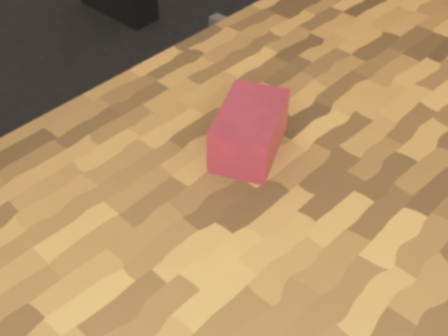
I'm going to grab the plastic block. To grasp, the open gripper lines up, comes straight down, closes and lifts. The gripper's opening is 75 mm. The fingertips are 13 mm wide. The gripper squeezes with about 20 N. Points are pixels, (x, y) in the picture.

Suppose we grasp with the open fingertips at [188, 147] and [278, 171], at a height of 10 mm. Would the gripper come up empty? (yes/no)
no
